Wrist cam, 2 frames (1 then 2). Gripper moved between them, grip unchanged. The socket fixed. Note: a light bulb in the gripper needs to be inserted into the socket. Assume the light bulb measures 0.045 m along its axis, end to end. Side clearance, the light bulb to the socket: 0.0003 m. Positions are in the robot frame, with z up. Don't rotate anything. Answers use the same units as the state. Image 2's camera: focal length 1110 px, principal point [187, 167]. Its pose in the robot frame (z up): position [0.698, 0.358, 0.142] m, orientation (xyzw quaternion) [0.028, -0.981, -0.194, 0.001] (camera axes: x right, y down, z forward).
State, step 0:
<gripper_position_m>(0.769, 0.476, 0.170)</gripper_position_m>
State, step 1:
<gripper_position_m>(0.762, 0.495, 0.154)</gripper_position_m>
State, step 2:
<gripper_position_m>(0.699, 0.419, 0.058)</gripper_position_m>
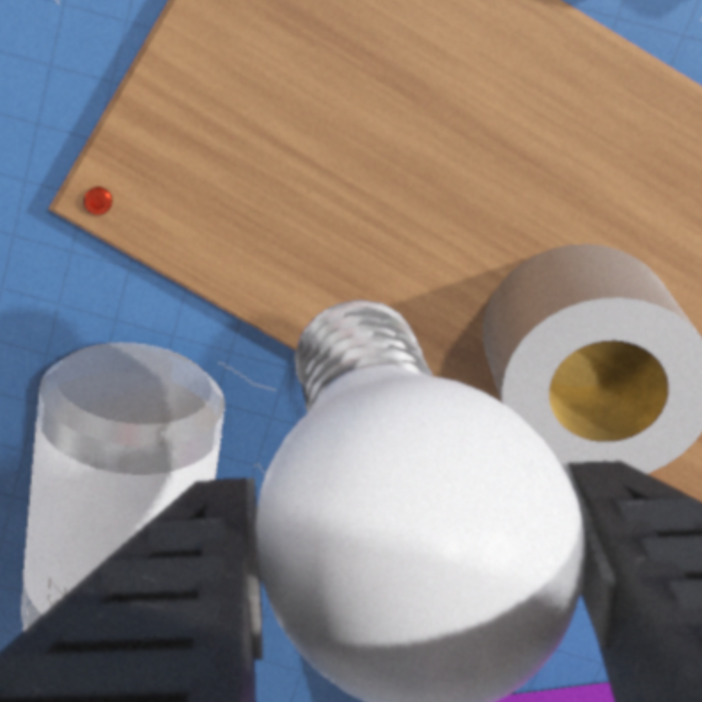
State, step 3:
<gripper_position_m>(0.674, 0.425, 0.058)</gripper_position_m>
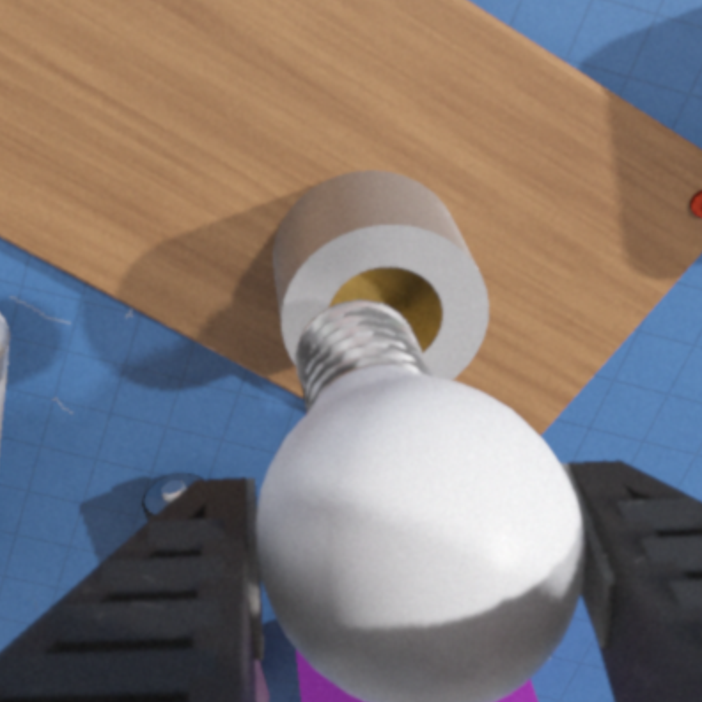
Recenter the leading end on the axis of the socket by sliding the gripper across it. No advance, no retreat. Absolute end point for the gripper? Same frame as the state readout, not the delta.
(0.668, 0.428, 0.058)
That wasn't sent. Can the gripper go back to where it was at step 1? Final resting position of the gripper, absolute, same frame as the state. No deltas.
(0.762, 0.495, 0.154)
